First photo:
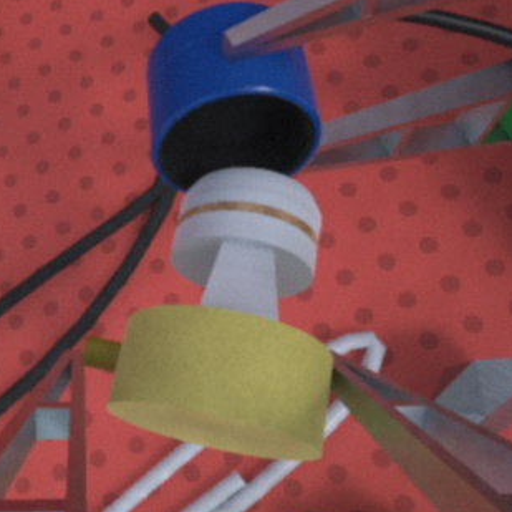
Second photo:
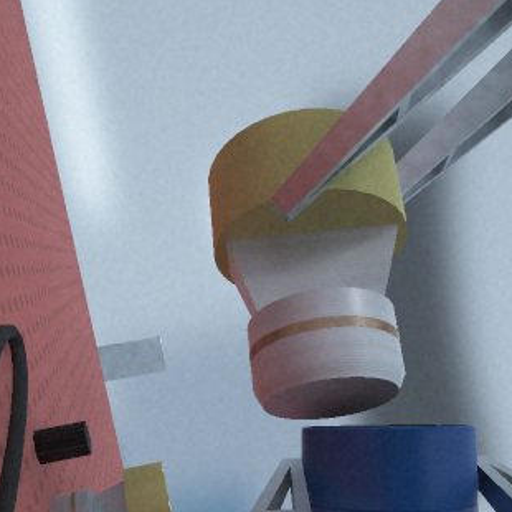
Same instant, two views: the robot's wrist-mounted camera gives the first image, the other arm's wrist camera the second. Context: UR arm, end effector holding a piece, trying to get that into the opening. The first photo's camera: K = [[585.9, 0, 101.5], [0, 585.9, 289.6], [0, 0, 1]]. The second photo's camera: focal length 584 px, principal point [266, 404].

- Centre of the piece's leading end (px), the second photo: [330, 400]
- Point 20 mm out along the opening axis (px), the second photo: [383, 329]

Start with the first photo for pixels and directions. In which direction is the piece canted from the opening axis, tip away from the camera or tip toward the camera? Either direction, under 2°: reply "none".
none

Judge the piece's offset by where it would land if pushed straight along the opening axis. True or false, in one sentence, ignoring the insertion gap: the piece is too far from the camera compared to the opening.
True, it is too far from the camera.
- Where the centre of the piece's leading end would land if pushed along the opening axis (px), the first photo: [248, 183]

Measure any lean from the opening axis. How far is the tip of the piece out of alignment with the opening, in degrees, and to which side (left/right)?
16 degrees, right

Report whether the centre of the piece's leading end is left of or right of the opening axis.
Right
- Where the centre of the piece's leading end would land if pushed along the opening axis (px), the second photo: [331, 426]
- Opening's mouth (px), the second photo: [386, 425]
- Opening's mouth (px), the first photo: [234, 150]
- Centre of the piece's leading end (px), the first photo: [251, 202]
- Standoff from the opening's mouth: 5.2 mm
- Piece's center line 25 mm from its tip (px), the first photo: [232, 304]
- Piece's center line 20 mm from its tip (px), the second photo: [318, 309]

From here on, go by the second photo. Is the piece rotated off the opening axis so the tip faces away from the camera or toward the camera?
Toward

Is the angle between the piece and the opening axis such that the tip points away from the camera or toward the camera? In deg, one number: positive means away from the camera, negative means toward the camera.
-14
